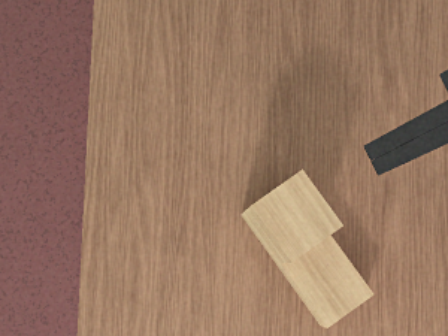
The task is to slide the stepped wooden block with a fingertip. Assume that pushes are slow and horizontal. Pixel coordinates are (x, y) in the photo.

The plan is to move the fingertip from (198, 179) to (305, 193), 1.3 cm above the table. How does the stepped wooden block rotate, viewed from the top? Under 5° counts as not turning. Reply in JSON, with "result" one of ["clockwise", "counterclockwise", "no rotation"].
{"result": "clockwise"}
